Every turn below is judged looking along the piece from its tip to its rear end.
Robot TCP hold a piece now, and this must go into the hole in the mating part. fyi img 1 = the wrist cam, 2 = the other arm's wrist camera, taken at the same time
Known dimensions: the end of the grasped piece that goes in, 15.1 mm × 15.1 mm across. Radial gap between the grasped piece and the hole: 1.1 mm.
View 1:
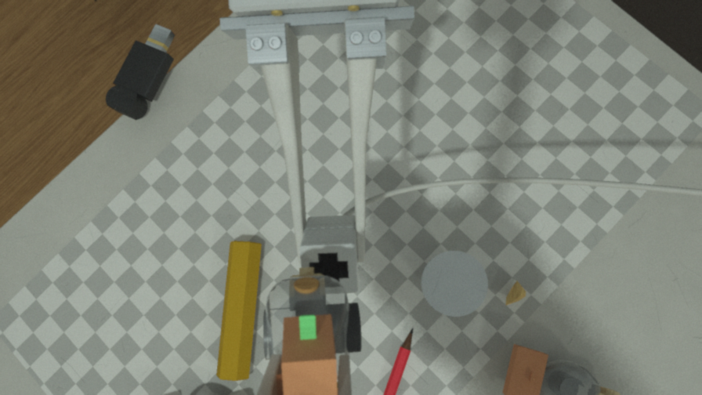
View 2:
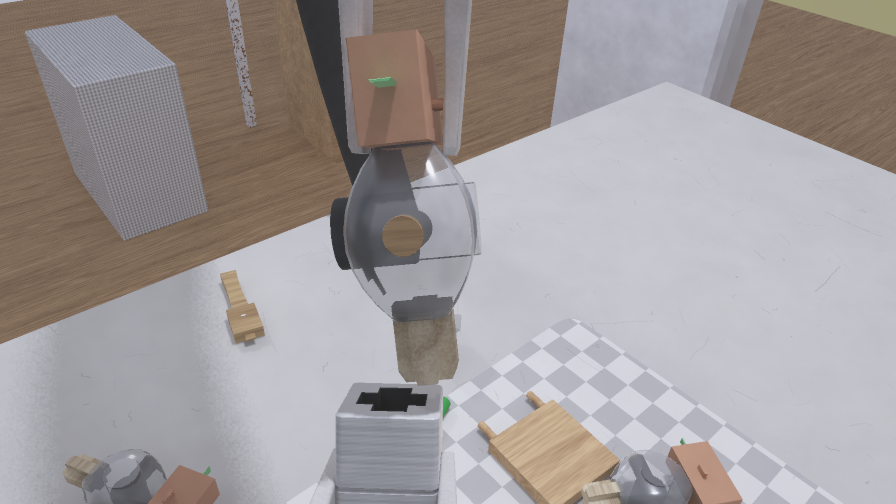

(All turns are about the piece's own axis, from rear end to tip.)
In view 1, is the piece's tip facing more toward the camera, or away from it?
away
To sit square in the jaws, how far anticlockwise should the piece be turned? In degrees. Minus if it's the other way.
0
